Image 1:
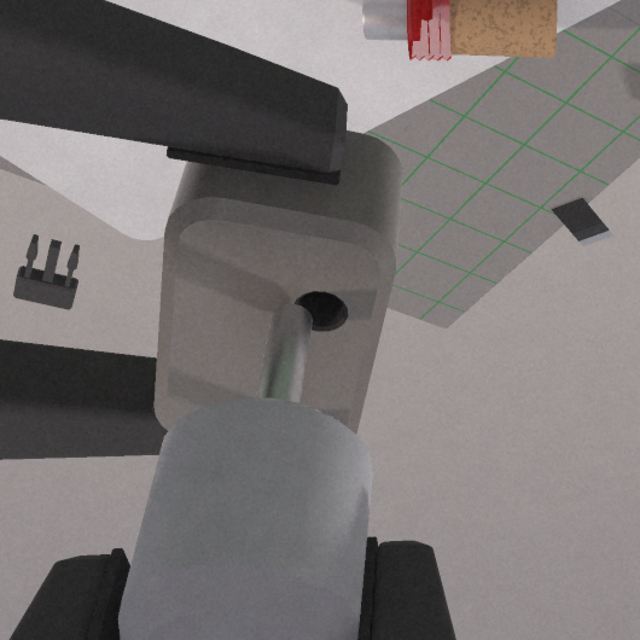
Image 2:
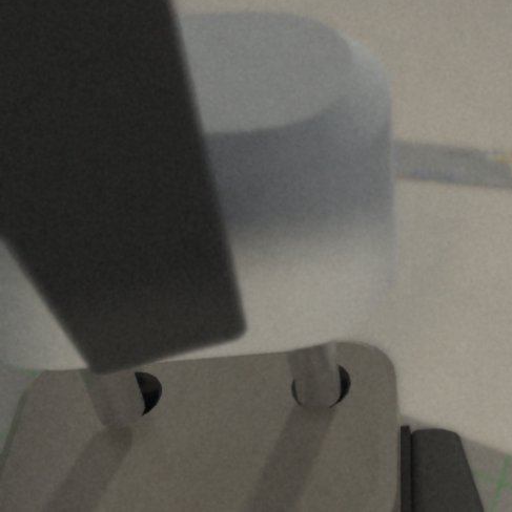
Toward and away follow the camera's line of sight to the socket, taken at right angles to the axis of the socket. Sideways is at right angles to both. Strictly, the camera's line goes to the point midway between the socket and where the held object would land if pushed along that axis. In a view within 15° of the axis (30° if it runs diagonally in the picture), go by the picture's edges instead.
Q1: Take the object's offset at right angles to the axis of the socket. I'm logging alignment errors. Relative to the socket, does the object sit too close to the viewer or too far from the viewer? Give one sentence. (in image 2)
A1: It sits too close to the viewer.
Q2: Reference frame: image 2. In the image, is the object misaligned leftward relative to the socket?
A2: Yes
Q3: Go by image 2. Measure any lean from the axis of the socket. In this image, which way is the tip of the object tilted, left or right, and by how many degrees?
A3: Left, 2 degrees
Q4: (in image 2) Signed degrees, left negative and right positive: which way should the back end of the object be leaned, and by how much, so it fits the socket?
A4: -2°
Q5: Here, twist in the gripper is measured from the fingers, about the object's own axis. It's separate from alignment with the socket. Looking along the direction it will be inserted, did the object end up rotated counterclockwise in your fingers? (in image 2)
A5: No
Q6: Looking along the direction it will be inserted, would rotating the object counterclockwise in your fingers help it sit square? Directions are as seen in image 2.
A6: Yes
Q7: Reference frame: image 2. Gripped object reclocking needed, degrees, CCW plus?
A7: +12°
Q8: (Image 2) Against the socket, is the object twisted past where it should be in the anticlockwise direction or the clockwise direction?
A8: anticlockwise
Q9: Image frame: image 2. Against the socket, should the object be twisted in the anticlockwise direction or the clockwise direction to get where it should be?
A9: clockwise
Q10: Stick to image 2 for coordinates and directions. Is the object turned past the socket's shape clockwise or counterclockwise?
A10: counterclockwise
